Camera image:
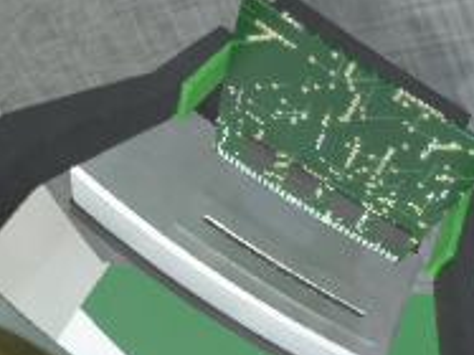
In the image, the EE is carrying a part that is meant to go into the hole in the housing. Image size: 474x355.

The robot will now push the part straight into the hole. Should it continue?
Not yet. Swing the part's rear end 8° toward the top of the picture, pivoting on its leading end. Move the part 2.3 mm to the right and 1.1 mm toward the bottom of the picture. Then push it straight in.

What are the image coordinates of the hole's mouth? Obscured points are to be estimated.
[282, 269]

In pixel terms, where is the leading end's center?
[304, 207]

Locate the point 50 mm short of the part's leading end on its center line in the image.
[347, 117]

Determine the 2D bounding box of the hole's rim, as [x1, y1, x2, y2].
[204, 217, 362, 316]

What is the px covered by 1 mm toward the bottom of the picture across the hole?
2.5

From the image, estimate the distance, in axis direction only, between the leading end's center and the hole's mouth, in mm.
39.1 mm

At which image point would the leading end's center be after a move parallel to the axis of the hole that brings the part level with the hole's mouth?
[277, 263]
